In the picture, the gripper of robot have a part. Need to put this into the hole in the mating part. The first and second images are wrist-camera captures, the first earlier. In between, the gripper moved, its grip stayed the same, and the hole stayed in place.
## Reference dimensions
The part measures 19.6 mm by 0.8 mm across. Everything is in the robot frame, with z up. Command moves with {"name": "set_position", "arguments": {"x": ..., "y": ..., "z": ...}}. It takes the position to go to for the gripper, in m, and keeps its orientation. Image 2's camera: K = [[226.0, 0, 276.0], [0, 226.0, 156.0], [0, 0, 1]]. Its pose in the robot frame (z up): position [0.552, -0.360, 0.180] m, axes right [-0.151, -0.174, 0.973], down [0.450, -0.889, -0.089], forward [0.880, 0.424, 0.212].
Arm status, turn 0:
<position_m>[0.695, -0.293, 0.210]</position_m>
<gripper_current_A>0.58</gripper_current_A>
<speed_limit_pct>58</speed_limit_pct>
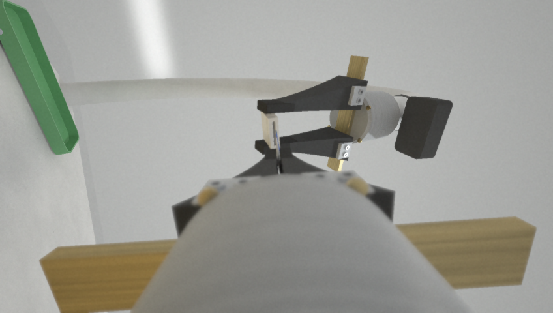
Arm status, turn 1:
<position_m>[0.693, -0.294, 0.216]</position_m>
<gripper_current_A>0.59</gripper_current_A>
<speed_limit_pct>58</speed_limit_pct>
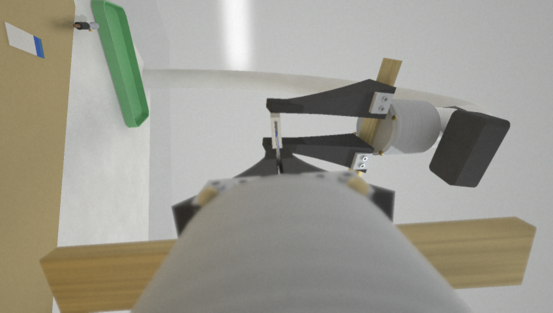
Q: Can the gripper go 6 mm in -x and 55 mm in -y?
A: {"name": "set_position", "arguments": {"x": 0.687, "y": -0.349, "z": 0.216}}
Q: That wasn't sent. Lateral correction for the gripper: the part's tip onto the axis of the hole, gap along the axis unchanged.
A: {"name": "set_position", "arguments": {"x": 0.689, "y": -0.291, "z": 0.215}}
